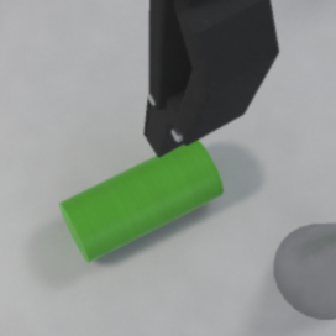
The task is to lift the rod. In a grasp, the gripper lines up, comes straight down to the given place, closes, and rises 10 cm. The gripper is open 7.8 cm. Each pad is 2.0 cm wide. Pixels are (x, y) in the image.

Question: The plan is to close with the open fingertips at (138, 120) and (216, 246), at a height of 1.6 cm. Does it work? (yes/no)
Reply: yes
